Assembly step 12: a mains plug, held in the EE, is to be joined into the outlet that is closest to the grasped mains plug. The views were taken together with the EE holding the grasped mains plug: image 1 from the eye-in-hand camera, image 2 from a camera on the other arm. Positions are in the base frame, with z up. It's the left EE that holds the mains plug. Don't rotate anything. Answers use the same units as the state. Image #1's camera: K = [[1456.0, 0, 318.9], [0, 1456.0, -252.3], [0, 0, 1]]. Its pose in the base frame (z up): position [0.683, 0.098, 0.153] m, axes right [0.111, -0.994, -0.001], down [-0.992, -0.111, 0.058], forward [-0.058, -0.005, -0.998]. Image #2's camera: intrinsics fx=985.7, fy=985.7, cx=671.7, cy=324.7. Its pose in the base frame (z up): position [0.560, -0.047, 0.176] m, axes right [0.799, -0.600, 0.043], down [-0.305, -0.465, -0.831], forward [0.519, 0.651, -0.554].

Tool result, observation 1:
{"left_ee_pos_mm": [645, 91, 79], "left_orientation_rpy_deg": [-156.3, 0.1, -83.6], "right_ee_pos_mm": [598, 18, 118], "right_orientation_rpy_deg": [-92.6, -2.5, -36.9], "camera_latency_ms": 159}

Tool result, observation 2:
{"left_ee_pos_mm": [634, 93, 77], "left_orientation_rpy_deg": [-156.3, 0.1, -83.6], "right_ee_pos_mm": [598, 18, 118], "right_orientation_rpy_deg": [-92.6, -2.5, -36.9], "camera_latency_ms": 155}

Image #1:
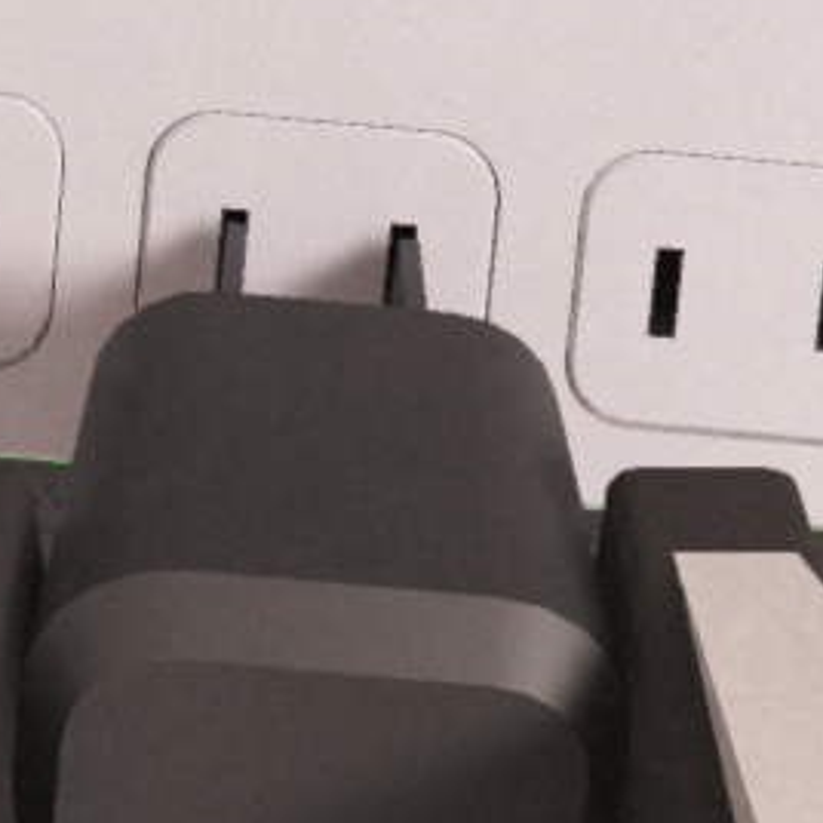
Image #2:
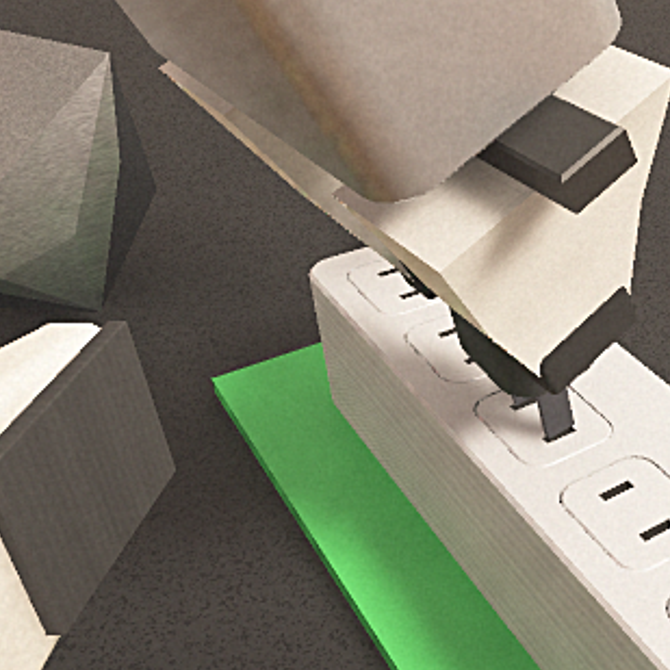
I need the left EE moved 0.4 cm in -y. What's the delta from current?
[0, -4, 0]
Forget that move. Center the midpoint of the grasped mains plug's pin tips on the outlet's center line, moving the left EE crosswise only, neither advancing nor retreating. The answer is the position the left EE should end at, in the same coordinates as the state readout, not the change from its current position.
[634, 93, 77]
